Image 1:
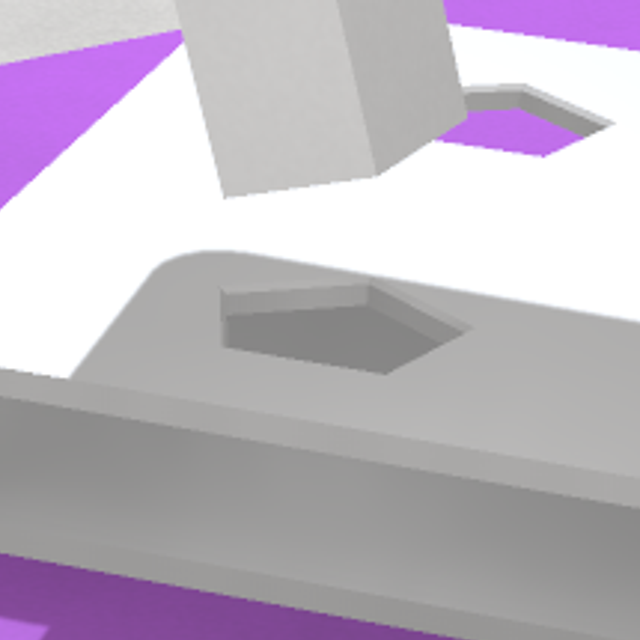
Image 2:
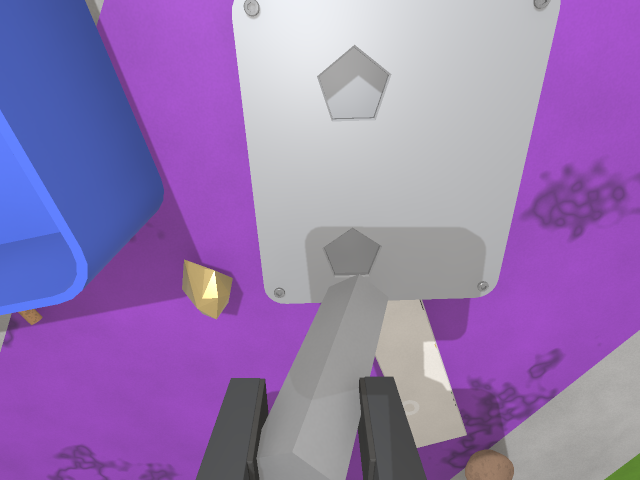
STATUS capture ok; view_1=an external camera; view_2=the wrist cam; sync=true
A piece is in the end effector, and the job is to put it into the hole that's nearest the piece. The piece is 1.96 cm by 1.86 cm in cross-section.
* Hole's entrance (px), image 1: [334, 321]
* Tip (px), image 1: [333, 150]
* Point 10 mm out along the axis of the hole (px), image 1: [344, 199]
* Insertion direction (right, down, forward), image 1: [-0.05, 0.87, 0.50]
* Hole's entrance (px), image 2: [352, 255]
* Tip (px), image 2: [357, 299]
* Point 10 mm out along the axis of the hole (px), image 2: [354, 270]
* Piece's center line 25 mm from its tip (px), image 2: [338, 355]
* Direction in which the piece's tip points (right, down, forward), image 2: [0.28, -0.49, 0.83]
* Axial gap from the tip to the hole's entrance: 1.63 cm
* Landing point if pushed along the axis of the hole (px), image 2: [353, 273]
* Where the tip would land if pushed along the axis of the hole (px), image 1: [316, 354]
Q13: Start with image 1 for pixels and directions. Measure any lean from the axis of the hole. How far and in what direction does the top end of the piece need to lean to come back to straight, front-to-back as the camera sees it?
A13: 2.5° toward the camera
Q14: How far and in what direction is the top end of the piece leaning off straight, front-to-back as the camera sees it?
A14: 2.5° away from the camera
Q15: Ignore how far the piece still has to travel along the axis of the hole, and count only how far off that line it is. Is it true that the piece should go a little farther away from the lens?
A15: Yes
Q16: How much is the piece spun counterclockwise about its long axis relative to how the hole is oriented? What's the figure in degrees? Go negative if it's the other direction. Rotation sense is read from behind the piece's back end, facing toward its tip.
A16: -1.7
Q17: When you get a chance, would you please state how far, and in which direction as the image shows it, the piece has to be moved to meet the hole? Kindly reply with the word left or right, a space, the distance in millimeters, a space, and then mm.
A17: right 1.2 mm
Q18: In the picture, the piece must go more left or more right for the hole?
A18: More right
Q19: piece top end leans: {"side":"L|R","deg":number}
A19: {"side":"L","deg":17.4}
